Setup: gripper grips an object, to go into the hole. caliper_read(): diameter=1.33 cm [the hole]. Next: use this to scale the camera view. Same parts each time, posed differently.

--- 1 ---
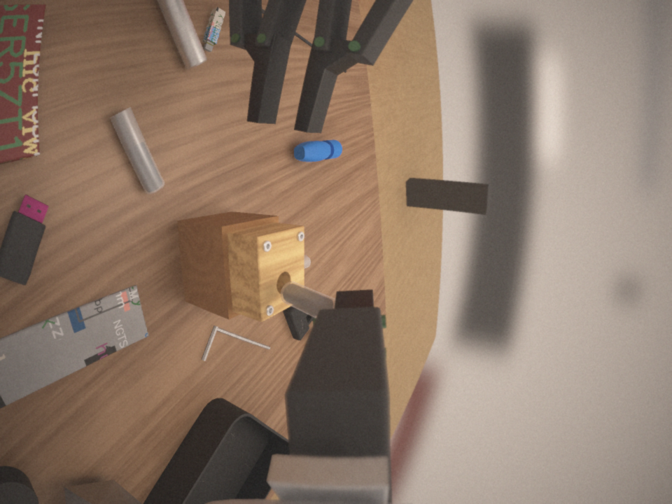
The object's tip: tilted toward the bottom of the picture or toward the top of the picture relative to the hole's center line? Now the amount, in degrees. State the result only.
7° up
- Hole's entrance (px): (283, 282)
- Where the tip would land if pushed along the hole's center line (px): (276, 288)

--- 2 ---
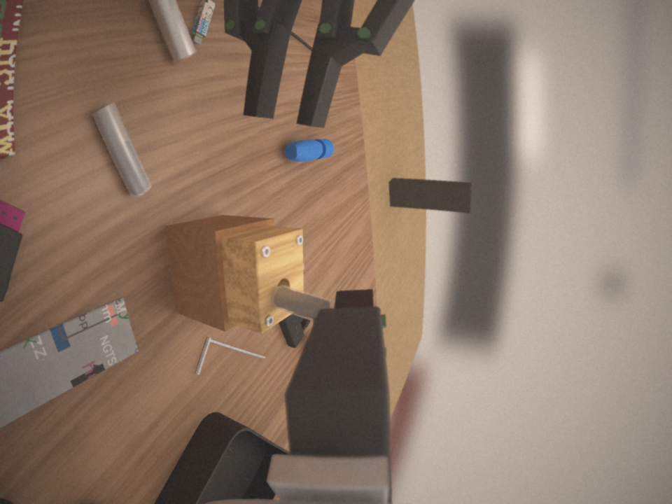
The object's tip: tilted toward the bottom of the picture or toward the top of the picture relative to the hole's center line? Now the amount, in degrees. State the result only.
5° up
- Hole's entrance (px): (283, 290)
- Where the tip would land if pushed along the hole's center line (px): (277, 296)

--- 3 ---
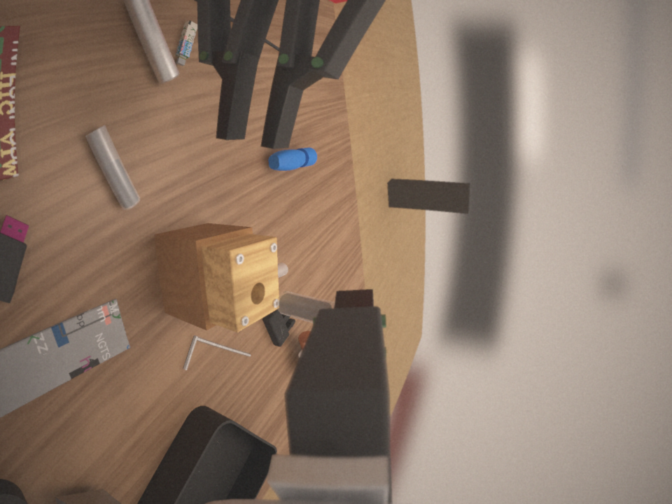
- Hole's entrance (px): (258, 293)
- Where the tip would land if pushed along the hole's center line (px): (252, 294)

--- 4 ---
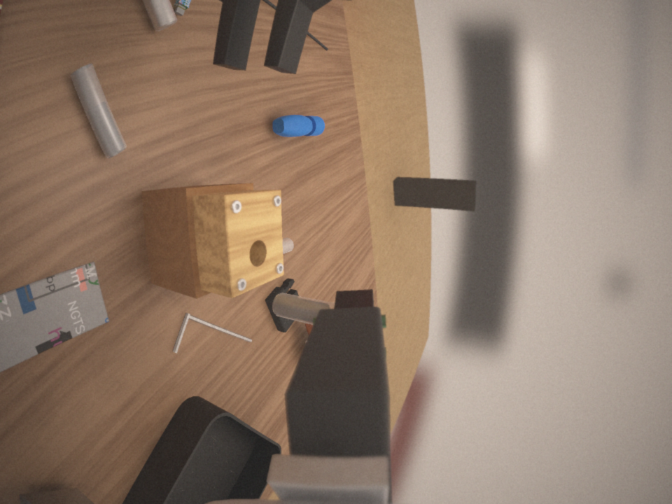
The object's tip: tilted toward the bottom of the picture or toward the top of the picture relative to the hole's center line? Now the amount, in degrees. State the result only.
1° down
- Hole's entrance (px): (258, 253)
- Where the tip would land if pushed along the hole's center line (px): (270, 302)

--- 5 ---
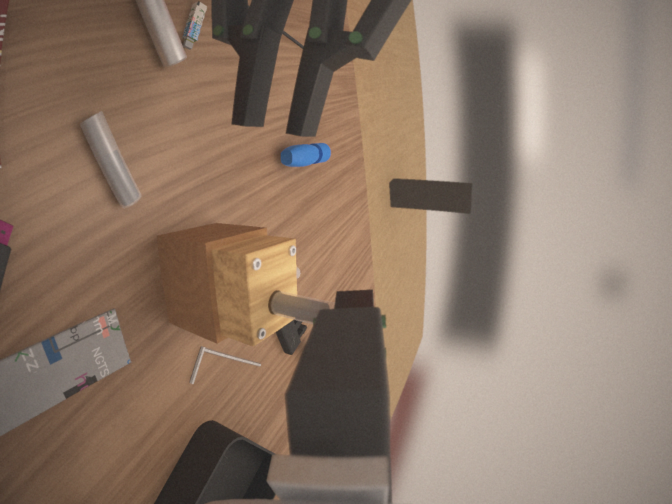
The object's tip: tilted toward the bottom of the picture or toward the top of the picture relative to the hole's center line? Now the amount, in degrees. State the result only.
0°
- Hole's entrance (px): (275, 302)
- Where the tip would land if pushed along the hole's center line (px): (275, 302)

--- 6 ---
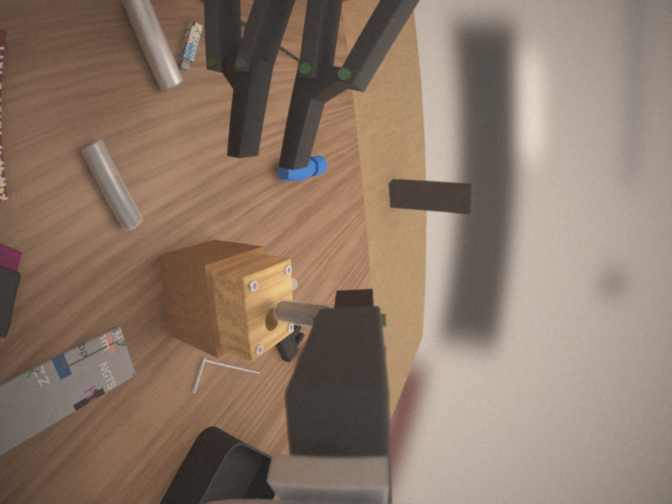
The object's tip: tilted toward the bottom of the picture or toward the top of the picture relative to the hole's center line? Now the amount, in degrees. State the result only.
5° down
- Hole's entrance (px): (272, 319)
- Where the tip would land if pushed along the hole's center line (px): (269, 307)
